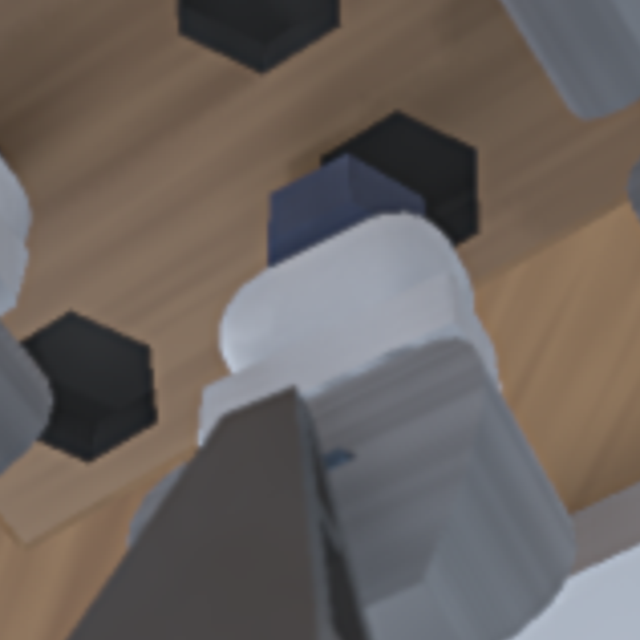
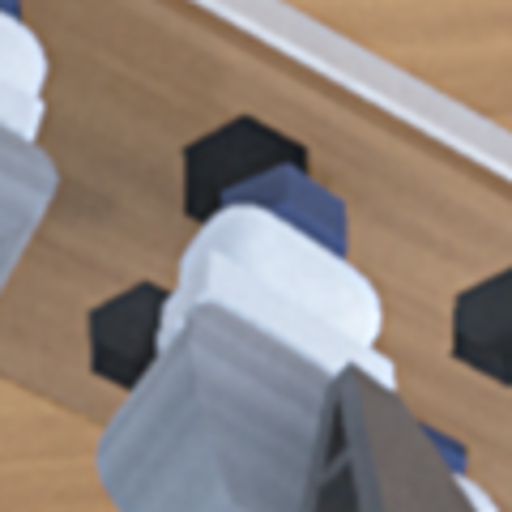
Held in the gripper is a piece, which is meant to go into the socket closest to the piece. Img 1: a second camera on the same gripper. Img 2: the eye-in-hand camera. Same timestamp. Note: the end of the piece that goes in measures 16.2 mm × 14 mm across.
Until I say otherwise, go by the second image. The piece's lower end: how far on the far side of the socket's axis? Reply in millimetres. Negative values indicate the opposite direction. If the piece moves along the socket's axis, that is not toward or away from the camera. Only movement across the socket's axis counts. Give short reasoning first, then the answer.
The second image: leading end at (281, 227), socket at (246, 181)
The first image: leading end at (344, 233), socket at (400, 195)
Let g be the gap along the axis, d the offset away from the second image's camera, and s the offset to the right in the second image
s ≈ 4.2 mm
In the second image it looks 4.8 mm out along the axis: 0.37 g + 0.93 d - 0.02 s = 4.8
In the first image it looks 3.0 mm out along the axis: 0.38 g - 0.52 d + 0.76 s = 3.0
Solving: g = 4.3 mm, d = 3.5 mm
Final answer: 3.5

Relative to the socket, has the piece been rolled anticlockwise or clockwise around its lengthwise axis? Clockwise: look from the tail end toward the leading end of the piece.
Clockwise
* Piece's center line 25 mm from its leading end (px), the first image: (347, 354)
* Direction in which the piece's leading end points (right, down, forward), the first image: [0.00, -0.51, 0.86]
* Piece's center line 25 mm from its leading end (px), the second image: (279, 323)
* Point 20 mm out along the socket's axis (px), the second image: (241, 252)
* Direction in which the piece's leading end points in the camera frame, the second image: [0.00, -0.51, 0.86]
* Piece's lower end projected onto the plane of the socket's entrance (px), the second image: (281, 212)
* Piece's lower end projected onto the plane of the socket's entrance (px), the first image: (344, 214)

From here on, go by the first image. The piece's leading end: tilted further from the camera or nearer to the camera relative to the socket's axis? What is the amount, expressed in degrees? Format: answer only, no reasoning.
0 deg
